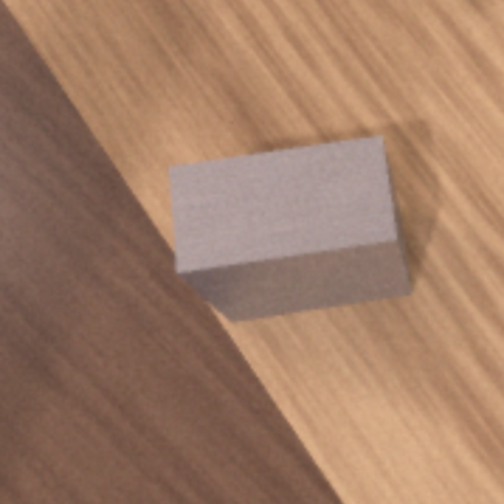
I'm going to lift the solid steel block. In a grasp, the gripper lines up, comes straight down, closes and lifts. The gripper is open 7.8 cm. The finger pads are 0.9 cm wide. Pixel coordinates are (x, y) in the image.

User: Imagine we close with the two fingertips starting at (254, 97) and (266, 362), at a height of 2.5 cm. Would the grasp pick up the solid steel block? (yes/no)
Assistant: yes
